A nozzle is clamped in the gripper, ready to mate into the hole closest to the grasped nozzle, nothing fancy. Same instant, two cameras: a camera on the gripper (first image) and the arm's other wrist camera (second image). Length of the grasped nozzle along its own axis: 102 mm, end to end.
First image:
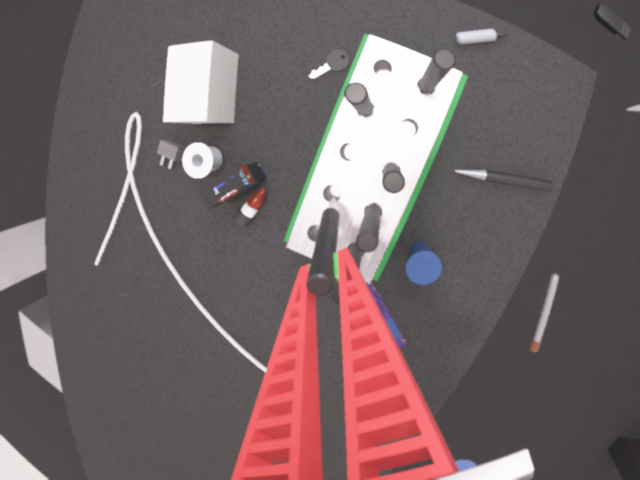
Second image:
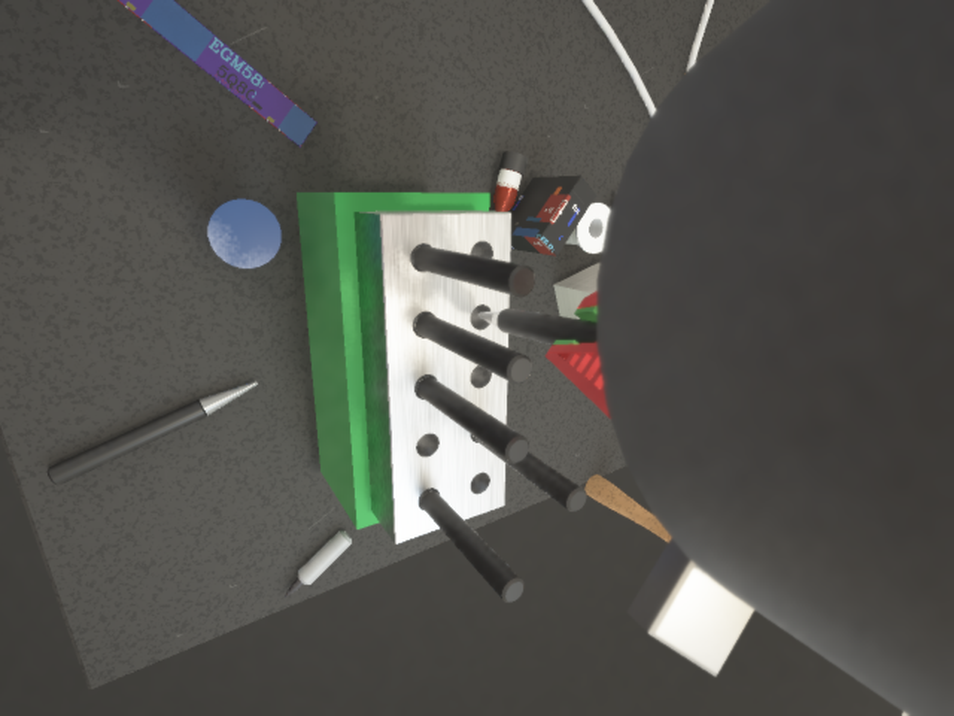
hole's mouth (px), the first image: (331,193)
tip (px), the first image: (333,198)
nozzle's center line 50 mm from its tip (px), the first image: (328,230)
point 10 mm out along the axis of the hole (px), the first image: (329,195)
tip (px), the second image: (479,314)
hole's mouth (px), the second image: (481,317)
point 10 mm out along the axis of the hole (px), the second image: (493,321)
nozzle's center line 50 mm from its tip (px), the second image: (530,325)
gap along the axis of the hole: 2 mm
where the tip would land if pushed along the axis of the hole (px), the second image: (476,313)
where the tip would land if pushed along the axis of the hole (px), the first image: (334,197)
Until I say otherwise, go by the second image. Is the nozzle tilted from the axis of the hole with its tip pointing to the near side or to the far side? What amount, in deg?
far side, 11 degrees
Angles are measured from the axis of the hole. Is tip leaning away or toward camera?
away
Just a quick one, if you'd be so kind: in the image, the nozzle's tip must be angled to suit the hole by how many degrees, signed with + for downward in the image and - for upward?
-3°
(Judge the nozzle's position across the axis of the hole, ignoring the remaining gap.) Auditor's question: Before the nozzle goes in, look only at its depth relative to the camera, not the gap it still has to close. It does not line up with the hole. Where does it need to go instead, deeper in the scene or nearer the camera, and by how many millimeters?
Deeper in the scene, 3 mm
